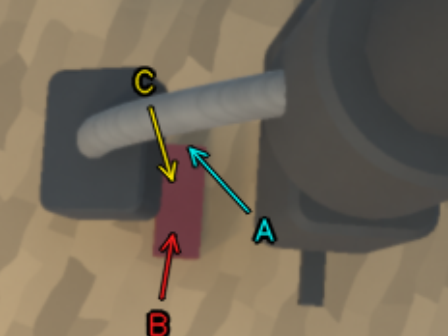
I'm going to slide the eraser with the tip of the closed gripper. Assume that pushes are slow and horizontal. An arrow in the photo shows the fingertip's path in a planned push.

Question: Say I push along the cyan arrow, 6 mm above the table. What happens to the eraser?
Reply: It slides, and turns counterclockwise by about 20° (seen from above).
